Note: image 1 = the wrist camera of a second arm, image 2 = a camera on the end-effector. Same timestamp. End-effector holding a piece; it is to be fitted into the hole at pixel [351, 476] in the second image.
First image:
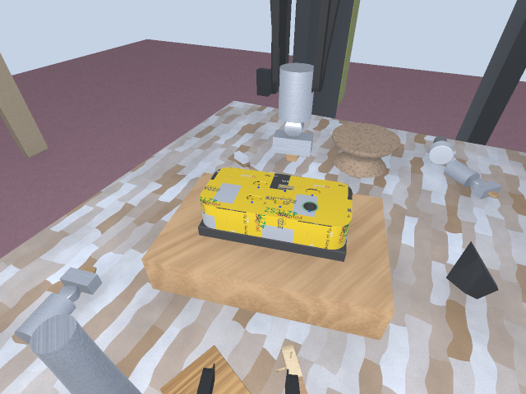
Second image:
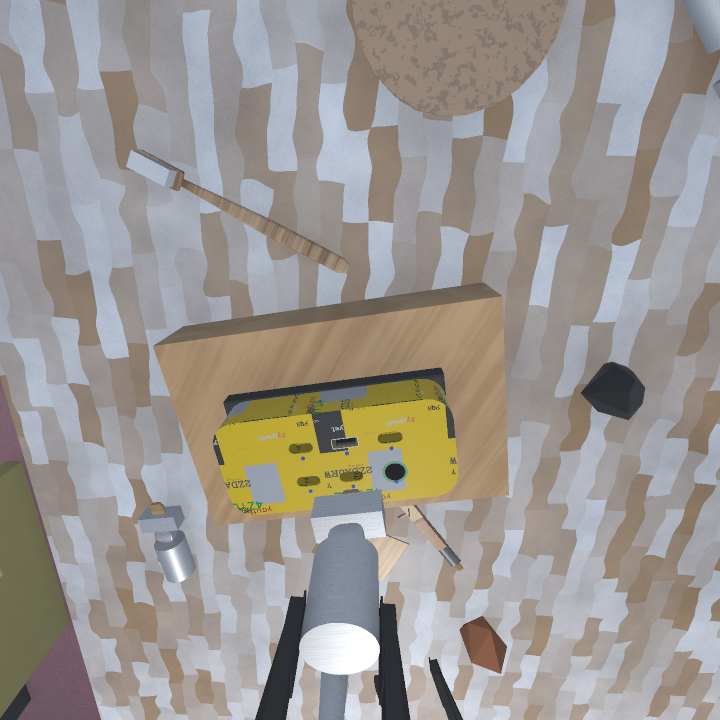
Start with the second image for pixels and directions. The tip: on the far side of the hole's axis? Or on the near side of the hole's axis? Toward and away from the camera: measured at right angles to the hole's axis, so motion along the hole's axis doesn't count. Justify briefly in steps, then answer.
The second image: tip at (351,491), hole at (351,476)
The first image: tip at (291,160), hole at (281,202)
Let g be the gap along the axis, d the offset away from the second image's camera, and s the offset to the right in the second image
s ≈ 0.5 mm
In the second image it looks 6.2 mm out along the axis: 0.6 g + 0.8 d = 6.2
In the first image it looks 31.7 mm out along the axis: 0.77 g - 0.59 d - 0.24 s = 31.7
Solving: g = 30.0 mm, d = -14.8 mm
Answer: near side

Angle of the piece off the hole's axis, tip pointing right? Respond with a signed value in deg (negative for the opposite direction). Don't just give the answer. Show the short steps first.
Tip at (351,491)
50 mm back along its center line: (343,597)
If it were straight, that would be at (343,597)
The difference has a component of 0.1 px left
At about 3.22 px/mm, that's 0.1 / 3.22 = 0.0 mm
Its back end leans asin(0.0 / 50) = 0° that way
Answer: 0

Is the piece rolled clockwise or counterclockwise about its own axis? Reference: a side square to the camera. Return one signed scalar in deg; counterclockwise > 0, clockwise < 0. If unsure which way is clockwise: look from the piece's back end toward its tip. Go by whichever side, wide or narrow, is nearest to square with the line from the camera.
13

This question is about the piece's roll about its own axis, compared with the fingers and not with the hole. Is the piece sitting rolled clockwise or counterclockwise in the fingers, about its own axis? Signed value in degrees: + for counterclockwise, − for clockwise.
13
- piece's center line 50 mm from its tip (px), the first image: (296,93)
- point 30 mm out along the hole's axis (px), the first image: (283,169)
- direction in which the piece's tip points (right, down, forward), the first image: [0.00, 0.78, 0.62]
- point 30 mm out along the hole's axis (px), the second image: (348,519)
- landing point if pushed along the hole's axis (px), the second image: (354,452)
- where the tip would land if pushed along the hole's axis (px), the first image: (289,191)
